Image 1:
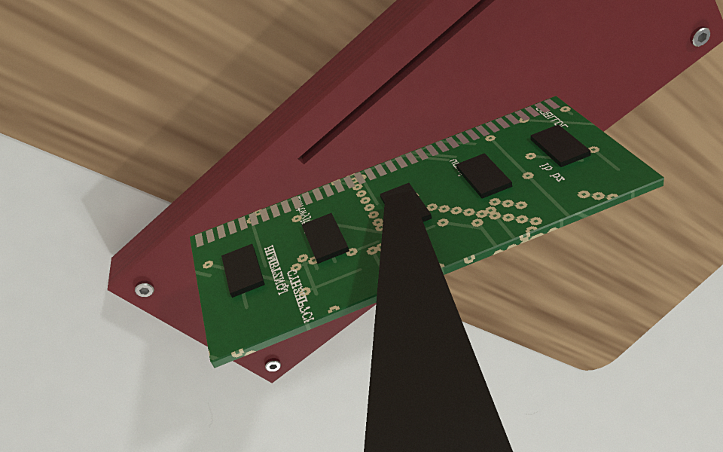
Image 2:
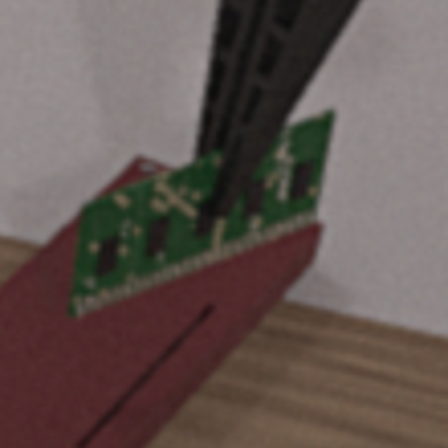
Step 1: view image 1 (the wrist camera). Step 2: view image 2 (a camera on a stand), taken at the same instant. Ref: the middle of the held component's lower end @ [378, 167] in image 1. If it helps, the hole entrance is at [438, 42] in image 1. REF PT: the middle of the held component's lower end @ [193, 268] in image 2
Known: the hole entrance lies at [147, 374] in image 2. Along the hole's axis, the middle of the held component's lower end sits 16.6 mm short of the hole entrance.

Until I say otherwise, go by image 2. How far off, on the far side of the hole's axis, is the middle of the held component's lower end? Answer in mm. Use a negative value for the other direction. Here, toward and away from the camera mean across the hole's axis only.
21.7
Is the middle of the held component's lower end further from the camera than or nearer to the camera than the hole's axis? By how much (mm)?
21.7 mm further
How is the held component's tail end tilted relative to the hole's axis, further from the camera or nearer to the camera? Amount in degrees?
3° nearer
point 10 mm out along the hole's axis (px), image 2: [155, 338]
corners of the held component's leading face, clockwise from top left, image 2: [72, 314], [306, 221], [310, 224], [76, 317]
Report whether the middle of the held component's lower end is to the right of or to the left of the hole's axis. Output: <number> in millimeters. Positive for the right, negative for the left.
4.8
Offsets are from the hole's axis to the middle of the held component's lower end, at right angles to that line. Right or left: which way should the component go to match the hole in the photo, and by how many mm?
Left, 4.8 mm
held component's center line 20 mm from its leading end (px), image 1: [419, 229]
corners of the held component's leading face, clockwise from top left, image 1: [197, 233], [548, 98], [548, 105], [200, 239]
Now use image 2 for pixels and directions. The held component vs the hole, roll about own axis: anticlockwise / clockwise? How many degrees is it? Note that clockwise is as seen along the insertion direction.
26° clockwise
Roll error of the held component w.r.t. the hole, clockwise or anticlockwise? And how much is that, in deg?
26° clockwise
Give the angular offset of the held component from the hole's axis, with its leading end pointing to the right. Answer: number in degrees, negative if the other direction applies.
3
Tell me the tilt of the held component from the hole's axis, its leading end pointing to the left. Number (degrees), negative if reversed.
-3
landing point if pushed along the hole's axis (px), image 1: [358, 124]
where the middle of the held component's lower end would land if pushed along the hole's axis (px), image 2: [179, 327]
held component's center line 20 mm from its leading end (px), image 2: [205, 196]
